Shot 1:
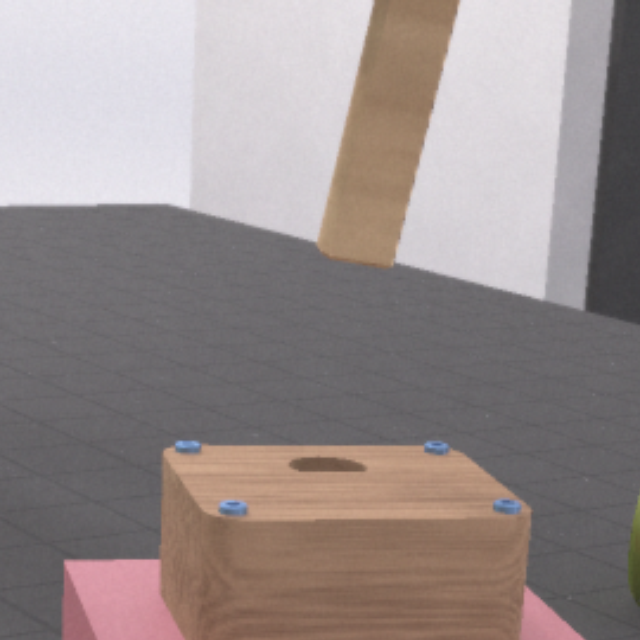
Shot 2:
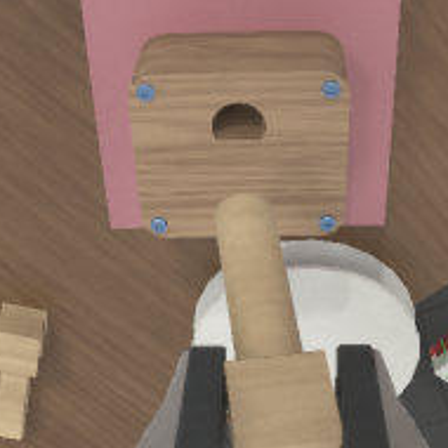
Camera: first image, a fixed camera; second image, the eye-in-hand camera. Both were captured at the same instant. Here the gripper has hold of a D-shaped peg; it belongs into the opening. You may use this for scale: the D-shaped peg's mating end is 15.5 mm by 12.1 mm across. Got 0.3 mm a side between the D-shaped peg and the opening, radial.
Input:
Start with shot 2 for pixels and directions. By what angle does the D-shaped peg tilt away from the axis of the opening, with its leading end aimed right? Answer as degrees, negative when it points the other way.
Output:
-9
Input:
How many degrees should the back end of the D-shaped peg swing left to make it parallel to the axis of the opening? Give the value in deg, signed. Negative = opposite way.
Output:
9
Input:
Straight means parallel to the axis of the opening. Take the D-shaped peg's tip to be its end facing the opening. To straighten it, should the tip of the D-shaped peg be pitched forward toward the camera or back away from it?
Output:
The tip should be pitched back away from the camera.
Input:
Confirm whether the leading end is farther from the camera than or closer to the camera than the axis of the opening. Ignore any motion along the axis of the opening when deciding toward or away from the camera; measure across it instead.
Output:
farther
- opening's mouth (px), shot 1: (327, 466)
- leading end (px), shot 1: (354, 258)
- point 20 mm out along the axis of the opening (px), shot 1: (333, 368)
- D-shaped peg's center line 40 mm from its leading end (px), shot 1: (404, 52)
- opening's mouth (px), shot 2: (238, 126)
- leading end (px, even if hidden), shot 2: (243, 212)
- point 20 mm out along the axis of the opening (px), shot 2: (236, 161)
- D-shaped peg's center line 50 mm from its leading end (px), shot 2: (271, 366)
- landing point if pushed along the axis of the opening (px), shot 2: (247, 132)
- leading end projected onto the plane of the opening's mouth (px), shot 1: (342, 468)
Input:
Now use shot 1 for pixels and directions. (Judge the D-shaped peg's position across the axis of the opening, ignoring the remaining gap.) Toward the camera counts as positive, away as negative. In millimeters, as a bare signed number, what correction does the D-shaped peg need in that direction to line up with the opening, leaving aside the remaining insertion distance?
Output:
-1
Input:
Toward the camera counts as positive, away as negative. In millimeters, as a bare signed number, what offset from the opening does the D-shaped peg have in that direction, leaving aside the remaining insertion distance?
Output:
1
